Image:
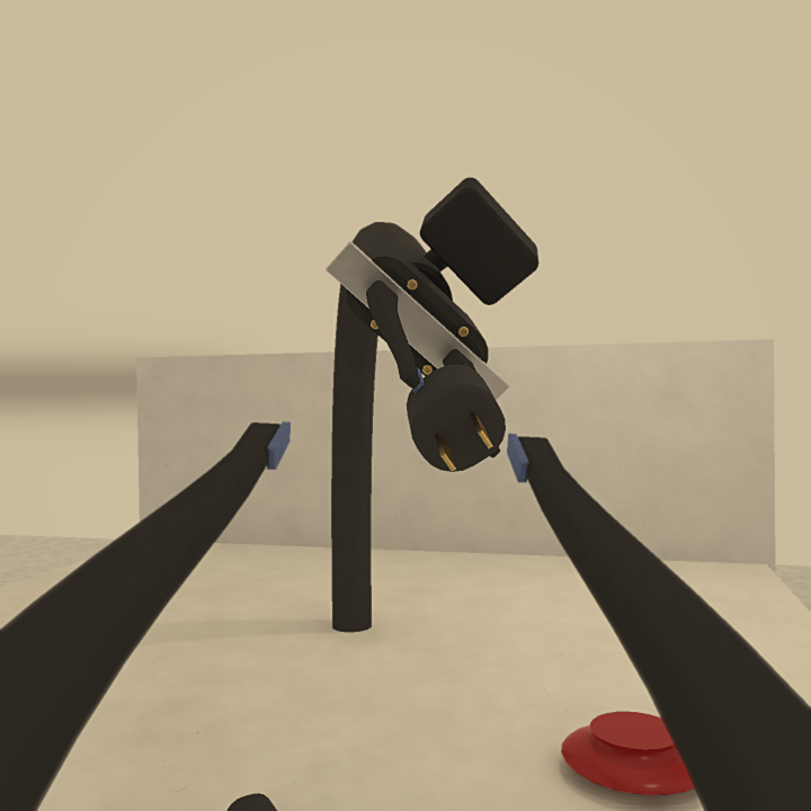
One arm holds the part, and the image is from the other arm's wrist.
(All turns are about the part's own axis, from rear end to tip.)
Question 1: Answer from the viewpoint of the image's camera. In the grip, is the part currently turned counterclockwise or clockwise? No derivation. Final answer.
Clockwise
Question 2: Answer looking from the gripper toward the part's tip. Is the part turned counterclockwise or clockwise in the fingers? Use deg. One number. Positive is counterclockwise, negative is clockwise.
14
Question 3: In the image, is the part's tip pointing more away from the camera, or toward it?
Toward
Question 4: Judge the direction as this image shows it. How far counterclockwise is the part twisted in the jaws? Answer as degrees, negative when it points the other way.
-14
